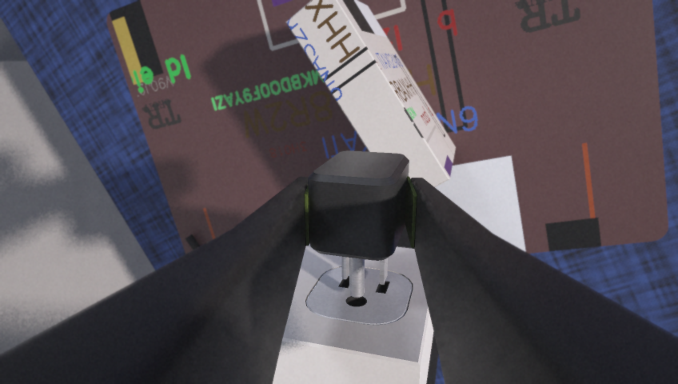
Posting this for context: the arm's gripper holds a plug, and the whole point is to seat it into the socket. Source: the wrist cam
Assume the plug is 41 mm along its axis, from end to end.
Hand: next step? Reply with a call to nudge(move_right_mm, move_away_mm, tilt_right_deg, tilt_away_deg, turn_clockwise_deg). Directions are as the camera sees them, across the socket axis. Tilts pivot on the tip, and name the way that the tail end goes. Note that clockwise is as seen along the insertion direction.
nudge(-0.1, -0.4, 0, 0, 0)
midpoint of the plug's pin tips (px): [361, 285]
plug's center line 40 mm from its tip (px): [362, 166]
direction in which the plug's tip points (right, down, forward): [0.01, 0.95, 0.30]
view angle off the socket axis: 60°
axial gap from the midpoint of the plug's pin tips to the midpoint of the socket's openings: 2.0 mm
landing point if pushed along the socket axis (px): [361, 291]
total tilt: 0°
